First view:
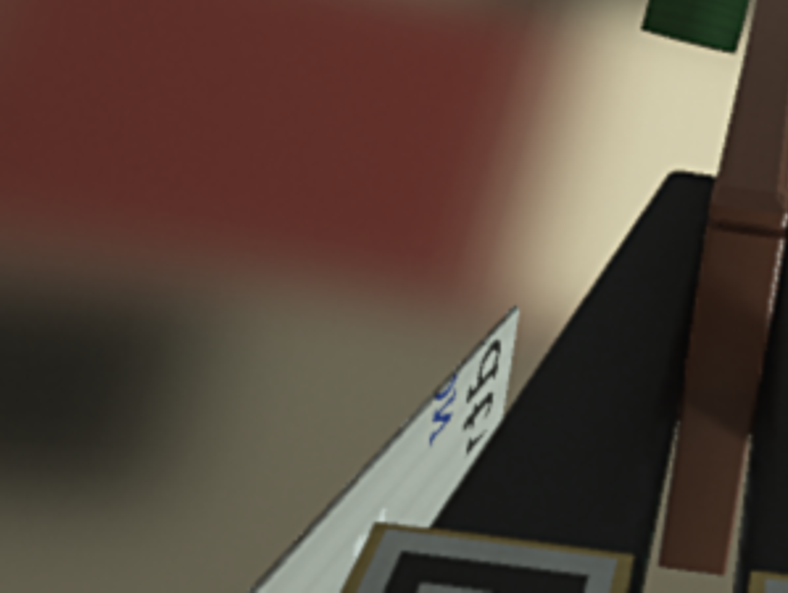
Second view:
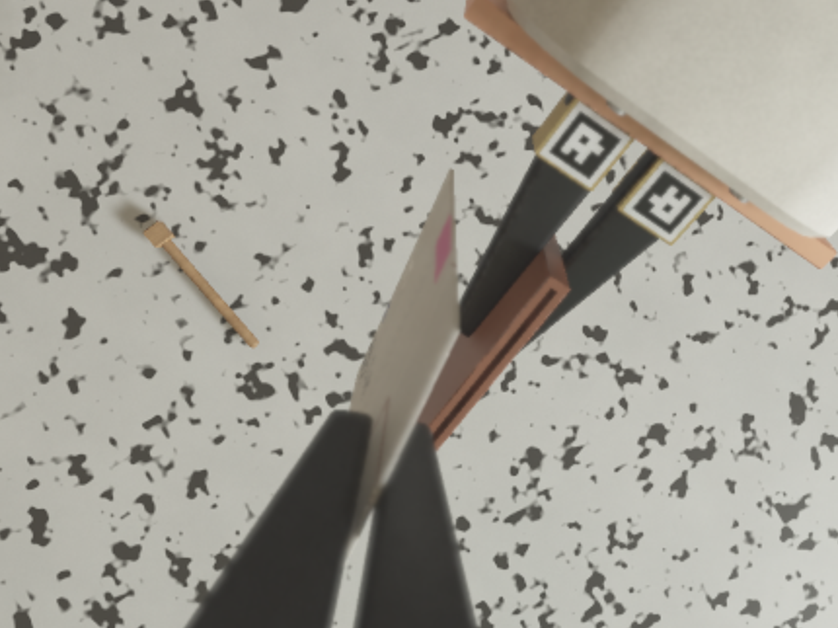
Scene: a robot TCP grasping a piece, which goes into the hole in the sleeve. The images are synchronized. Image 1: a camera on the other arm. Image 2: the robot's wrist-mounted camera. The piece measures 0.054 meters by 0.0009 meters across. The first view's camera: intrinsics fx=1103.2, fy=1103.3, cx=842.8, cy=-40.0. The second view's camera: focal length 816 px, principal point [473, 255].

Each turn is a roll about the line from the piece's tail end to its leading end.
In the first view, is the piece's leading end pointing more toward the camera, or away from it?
toward
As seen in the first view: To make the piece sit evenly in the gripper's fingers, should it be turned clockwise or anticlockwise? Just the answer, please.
clockwise
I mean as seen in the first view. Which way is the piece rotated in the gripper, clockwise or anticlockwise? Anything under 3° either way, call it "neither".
anticlockwise
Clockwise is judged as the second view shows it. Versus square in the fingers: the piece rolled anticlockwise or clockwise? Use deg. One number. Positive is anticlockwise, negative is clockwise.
-13.0
